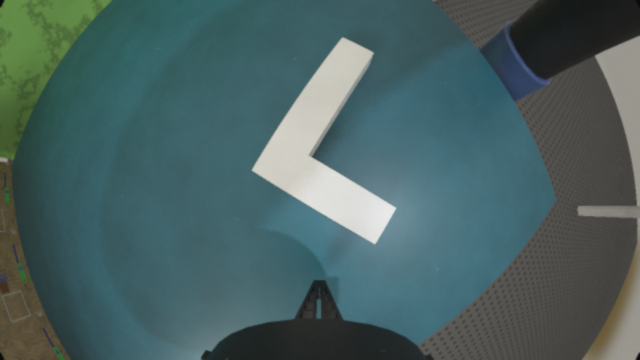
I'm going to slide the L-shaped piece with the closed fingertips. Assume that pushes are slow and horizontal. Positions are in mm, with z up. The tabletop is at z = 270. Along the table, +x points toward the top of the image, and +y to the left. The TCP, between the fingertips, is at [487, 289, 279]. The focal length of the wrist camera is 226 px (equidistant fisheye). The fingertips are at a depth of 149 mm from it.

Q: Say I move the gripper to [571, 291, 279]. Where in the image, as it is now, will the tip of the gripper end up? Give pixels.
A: [316, 162]

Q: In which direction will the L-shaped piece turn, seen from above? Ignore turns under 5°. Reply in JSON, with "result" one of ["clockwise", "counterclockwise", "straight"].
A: {"result": "straight"}
